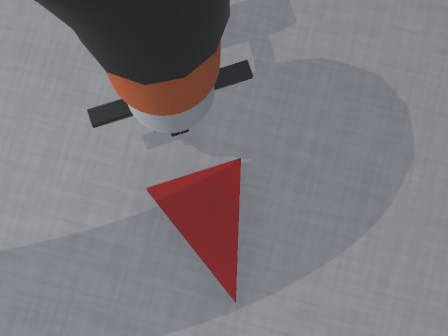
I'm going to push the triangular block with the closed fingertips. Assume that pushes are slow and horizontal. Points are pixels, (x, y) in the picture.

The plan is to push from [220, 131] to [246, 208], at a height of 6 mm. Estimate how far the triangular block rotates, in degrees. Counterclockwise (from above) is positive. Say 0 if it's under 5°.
-40
